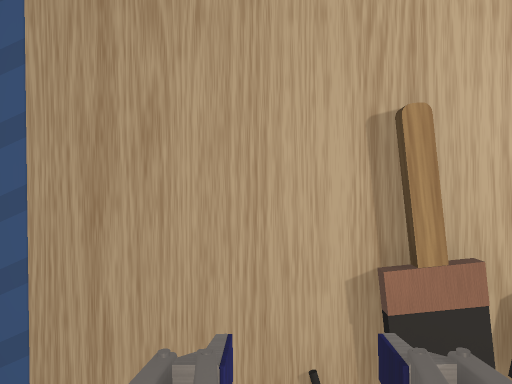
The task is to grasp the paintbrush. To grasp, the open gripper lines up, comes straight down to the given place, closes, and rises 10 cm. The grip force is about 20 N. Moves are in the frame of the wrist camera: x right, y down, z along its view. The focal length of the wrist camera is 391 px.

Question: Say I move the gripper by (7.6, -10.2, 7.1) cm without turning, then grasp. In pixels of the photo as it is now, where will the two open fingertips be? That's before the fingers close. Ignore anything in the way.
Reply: (366, 135) and (468, 134)

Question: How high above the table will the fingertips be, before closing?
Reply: 0.9 cm

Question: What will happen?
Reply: It's held firmly, and lifts cleanly.

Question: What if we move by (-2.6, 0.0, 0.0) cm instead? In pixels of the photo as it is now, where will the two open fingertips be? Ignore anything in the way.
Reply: (169, 356) and (314, 356)
